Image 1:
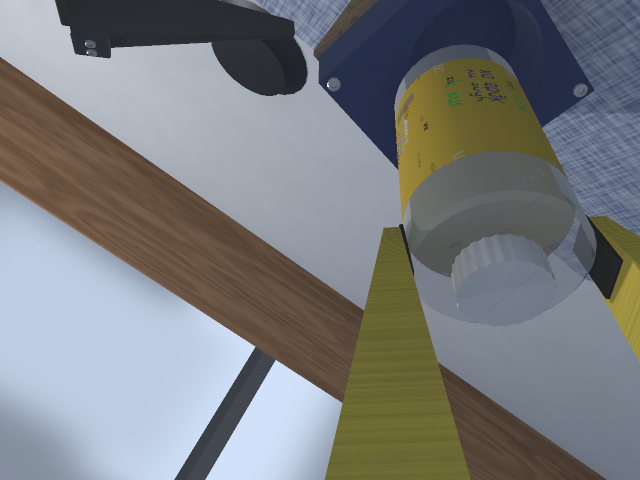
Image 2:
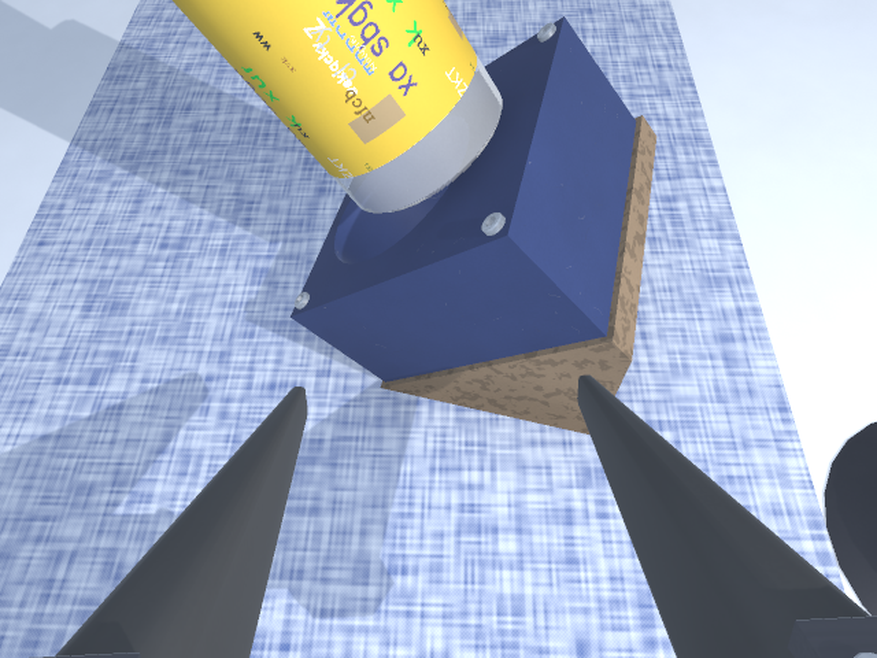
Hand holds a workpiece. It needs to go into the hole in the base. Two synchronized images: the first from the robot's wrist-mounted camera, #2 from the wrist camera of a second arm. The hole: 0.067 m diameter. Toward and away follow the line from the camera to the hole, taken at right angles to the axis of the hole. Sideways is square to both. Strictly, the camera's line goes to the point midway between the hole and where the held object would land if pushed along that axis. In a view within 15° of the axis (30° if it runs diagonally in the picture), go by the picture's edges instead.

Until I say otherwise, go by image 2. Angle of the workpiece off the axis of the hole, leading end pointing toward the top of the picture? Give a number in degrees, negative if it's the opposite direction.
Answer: -7
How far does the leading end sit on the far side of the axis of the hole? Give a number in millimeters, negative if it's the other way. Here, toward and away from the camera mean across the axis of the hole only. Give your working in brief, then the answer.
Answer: Image 2: leading end at [427, 150], hole at [397, 188]
Image 1: leading end at [454, 103], hole at [475, 69]
Let g be the gap along the axis, d the offset away from image 2's camera, and s the offset downward in image 2
s ≈ -16.6 mm
In image 2 it looks 0.8 mm out along the axis: 0.93 g + 0.37 d + 0.01 s = 0.8
In image 1 it looks -17.4 mm across the axis (right is positive): 0.64 d + 0.77 s = -17.4
Solving: g = 3.9 mm, d = -7.2 mm
So: -7.2
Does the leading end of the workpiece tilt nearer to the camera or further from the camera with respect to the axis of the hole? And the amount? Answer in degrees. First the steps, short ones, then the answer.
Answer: If it were straight, the workpiece would be seen about 69° from end-on
It's seen about 65° from end-on
Its rear end leans 69 - 65 = 4° nearer to the camera, so its leading end points further from the camera
So: 4 degrees further
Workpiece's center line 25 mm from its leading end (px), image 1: [461, 127]
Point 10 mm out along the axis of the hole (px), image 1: [480, 75]
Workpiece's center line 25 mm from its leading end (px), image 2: [383, 92]
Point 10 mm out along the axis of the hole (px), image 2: [378, 169]
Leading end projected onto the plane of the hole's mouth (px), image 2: [435, 158]
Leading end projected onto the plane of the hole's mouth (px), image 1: [453, 100]
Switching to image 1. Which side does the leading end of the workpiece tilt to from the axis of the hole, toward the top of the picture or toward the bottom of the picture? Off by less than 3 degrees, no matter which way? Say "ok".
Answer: Up
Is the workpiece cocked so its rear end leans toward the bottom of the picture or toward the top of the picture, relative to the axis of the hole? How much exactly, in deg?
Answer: 6 degrees down
